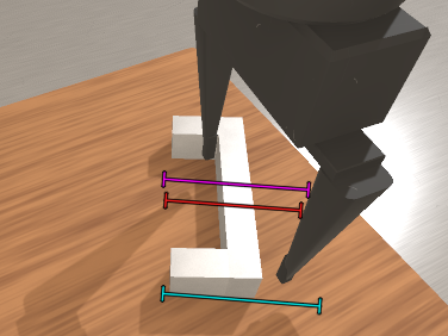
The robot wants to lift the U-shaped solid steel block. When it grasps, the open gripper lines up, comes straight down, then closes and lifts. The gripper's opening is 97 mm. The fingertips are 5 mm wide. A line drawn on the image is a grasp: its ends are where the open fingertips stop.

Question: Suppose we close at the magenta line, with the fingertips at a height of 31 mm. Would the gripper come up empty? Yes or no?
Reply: Yes
